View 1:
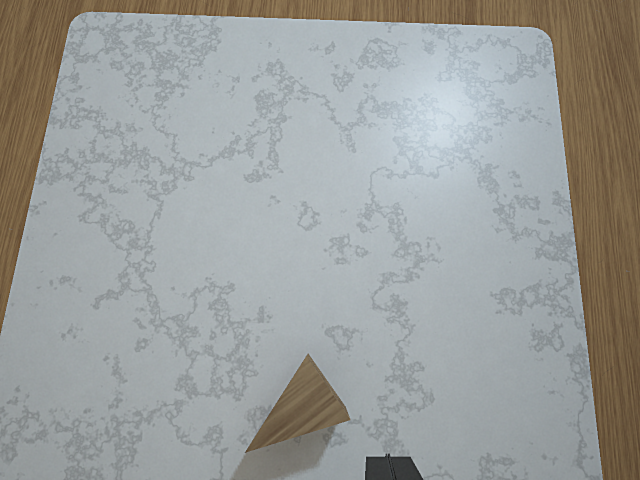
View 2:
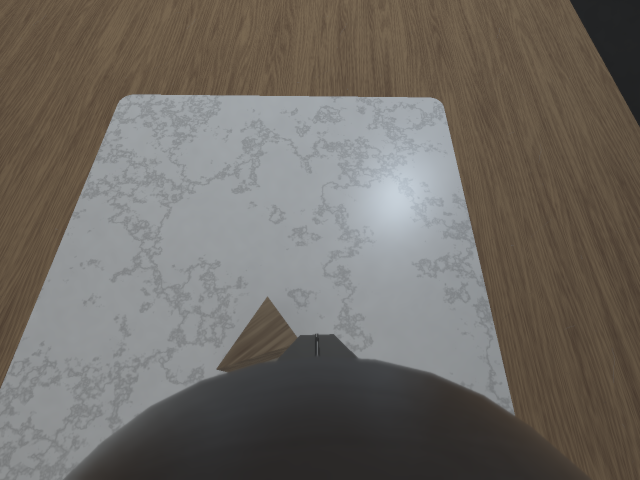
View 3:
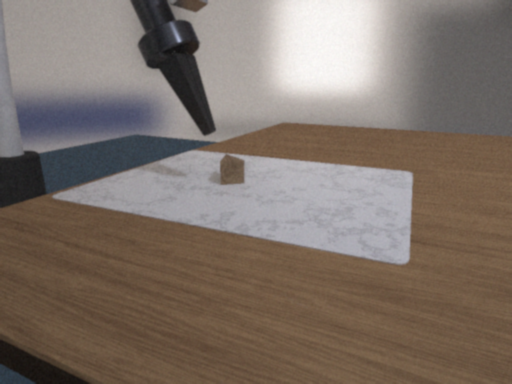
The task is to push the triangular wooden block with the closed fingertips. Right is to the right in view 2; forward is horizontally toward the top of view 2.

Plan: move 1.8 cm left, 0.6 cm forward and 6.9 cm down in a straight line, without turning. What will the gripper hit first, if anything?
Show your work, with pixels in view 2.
Path of the gripper's tip: [317, 347] to [292, 352]
Height above the table: 8.1 cm to 1.3 cm
After 4.8 cm, a finger hits the triangular wooden block at [288, 345].
Answer: The triangular wooden block
